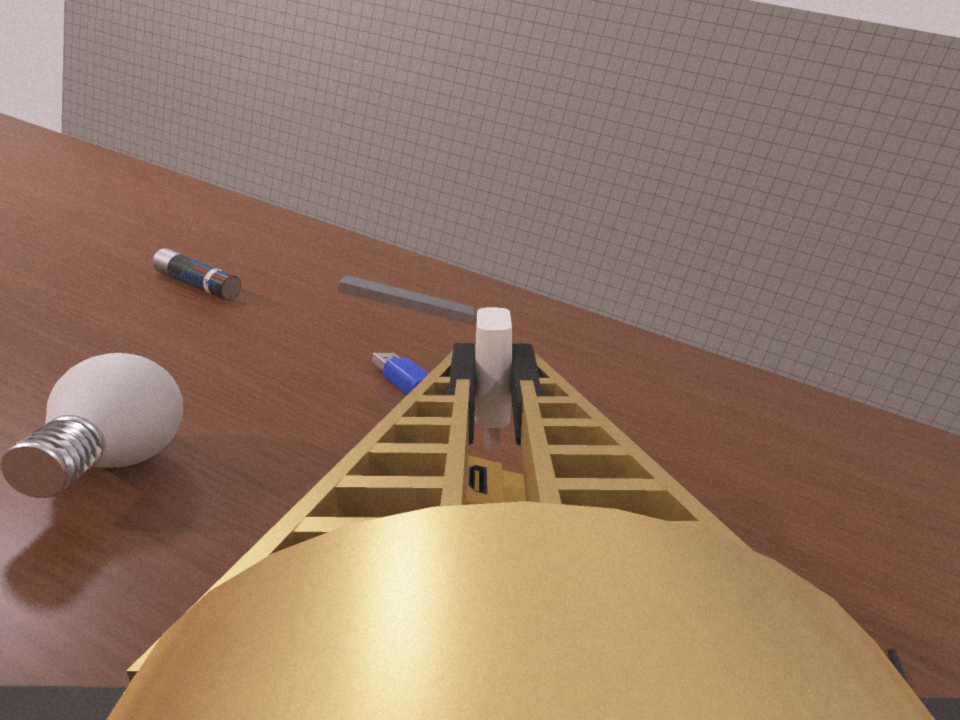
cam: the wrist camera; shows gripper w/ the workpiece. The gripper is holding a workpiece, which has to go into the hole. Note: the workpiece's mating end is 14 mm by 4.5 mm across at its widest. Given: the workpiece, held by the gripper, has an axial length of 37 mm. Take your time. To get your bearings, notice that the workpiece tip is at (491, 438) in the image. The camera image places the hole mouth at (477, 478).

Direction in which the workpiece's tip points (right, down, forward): [-0.01, 0.92, 0.39]
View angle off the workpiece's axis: 59.1°
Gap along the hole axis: 13.0 mm
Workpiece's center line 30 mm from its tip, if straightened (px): (520, 344)
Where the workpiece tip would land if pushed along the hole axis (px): (480, 476)
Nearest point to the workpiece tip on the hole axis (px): (489, 440)
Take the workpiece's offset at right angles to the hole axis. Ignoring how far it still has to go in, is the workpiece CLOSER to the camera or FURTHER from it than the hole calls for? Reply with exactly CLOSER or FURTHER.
FURTHER
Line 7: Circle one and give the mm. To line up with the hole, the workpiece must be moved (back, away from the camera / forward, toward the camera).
Forward, toward the camera, 1.4 mm
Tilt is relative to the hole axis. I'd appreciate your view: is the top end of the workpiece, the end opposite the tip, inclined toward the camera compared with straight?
Yes
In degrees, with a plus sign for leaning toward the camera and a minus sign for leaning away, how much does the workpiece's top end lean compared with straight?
+6.2°
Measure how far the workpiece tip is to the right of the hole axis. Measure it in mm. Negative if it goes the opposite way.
0.5
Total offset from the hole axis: 1.5 mm
